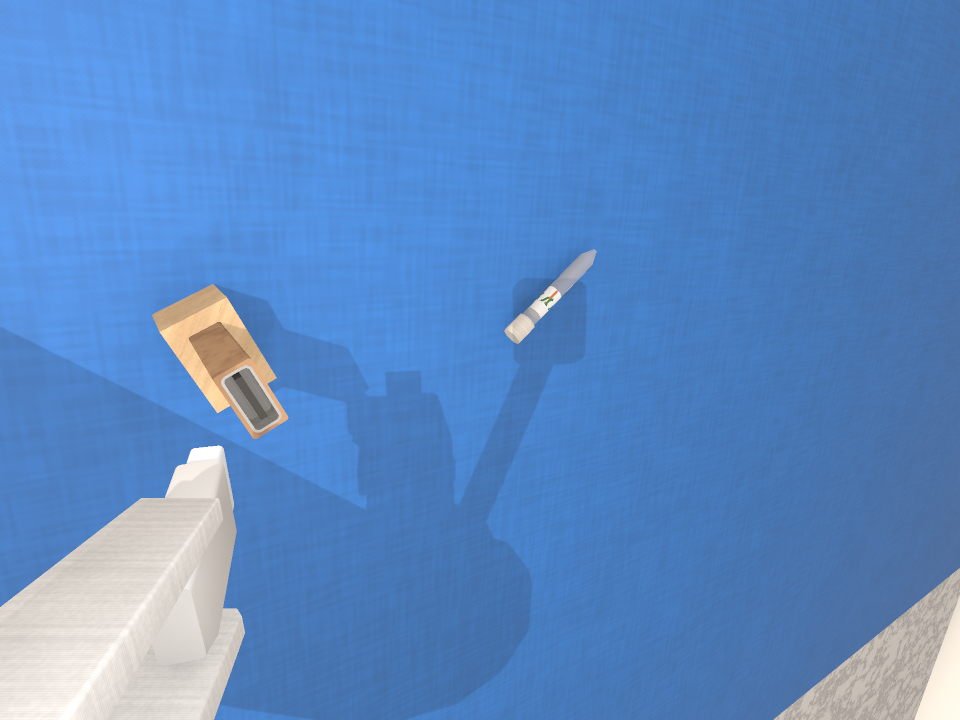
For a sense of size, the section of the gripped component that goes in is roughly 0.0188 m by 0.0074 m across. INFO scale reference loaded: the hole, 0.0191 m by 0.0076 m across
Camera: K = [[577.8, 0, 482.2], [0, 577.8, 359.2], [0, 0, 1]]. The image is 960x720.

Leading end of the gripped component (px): (213, 478)
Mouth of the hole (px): (252, 399)
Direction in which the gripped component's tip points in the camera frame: [-0.25, -0.42, 0.87]
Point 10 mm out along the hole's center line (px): (261, 411)
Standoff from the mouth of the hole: 24.8 mm
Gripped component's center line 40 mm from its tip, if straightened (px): (251, 570)
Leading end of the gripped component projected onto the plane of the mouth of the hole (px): (196, 439)
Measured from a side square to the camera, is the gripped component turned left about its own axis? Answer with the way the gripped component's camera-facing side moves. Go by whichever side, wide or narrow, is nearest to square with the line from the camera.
Yes
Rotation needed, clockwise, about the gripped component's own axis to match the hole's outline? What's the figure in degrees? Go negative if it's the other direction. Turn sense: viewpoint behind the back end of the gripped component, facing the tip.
-21
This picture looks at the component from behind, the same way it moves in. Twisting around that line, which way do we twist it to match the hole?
Counterclockwise.
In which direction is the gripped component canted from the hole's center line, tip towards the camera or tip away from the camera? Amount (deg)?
0°
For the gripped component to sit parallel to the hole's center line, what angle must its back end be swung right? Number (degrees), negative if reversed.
+19
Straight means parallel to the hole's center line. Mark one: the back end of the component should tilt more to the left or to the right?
right
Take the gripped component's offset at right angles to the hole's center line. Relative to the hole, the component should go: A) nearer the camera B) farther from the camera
A
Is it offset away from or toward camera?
Away
